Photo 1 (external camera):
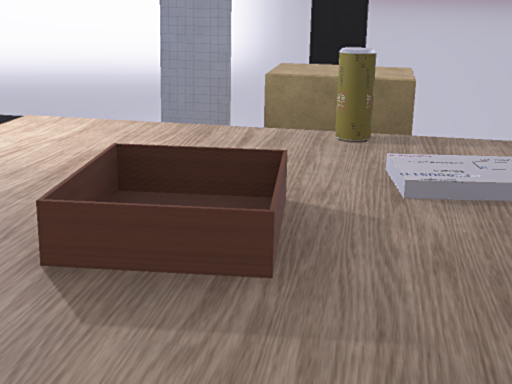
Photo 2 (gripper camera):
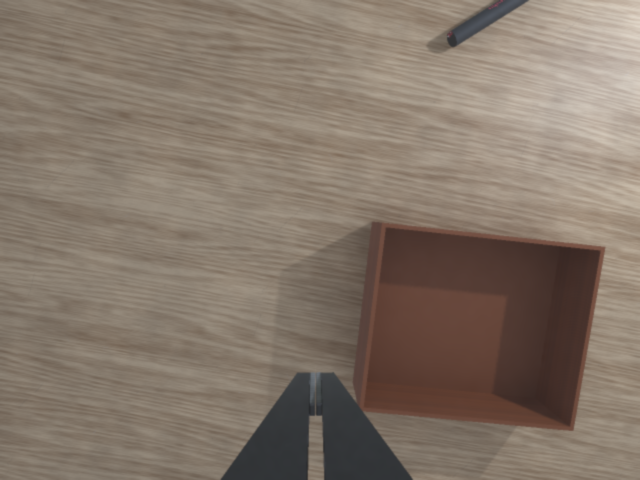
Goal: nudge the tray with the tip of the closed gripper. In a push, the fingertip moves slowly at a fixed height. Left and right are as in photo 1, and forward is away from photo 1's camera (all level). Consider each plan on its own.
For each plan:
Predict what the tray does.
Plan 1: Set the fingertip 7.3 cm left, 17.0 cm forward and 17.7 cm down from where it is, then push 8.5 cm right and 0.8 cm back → It slides along with almost no turn.
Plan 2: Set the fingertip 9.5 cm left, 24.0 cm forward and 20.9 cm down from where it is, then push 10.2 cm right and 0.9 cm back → It slides, and turns clockwise by about 15° (seen from above).
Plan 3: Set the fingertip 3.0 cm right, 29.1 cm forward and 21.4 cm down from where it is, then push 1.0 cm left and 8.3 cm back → It slides, and turns counterclockwise by about 10° (seen from above).
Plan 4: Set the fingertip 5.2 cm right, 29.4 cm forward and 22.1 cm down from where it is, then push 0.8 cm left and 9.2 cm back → It slides along with almost no turn.
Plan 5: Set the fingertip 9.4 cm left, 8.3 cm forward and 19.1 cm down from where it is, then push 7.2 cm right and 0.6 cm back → It slides, and turns counterclockwise by about 10° (seen from above).
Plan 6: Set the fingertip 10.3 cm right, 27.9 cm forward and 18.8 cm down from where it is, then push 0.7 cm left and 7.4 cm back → It slides, and turns clockwise by about 15° (seen from above).
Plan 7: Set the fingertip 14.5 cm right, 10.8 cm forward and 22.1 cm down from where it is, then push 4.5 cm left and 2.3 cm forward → It slides along with almost no turn.
